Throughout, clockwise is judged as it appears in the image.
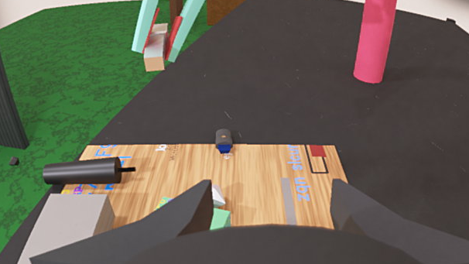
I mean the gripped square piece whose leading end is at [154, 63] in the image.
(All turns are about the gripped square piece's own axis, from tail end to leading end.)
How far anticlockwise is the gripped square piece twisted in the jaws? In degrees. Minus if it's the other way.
31
